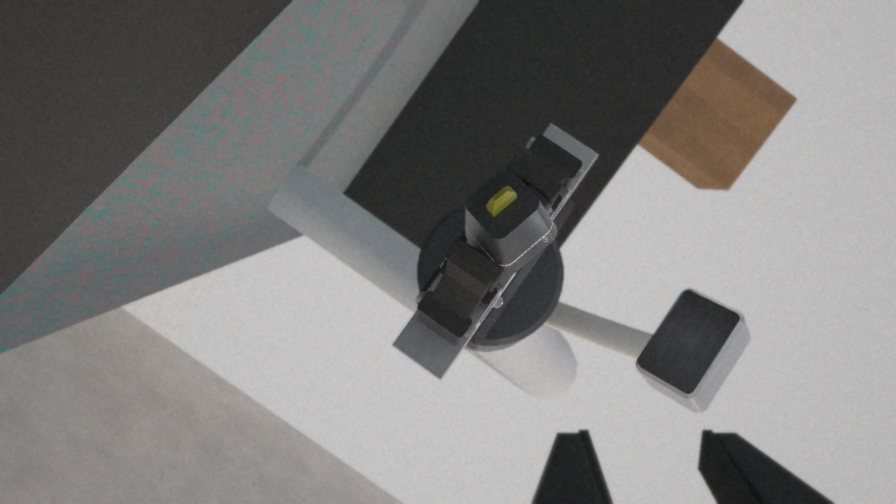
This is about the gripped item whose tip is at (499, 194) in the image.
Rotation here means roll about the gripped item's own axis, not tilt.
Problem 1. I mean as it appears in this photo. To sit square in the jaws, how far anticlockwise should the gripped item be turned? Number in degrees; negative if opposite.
15
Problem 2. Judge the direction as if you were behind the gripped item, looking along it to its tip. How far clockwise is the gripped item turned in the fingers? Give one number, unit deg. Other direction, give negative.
-15
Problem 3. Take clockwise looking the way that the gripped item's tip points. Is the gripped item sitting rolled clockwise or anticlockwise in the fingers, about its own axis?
anticlockwise
